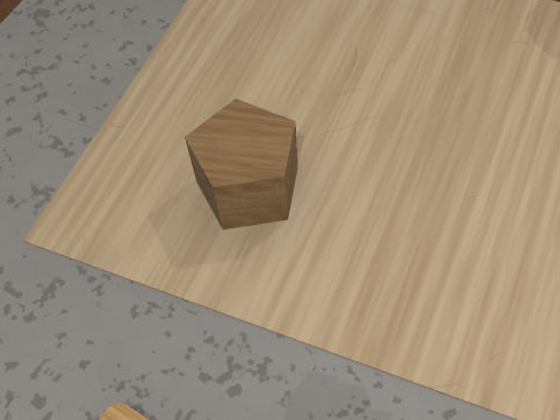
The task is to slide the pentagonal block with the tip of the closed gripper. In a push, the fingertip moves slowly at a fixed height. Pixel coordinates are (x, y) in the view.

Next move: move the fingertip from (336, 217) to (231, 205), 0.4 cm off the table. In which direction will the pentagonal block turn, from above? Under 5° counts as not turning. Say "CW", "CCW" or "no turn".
CW
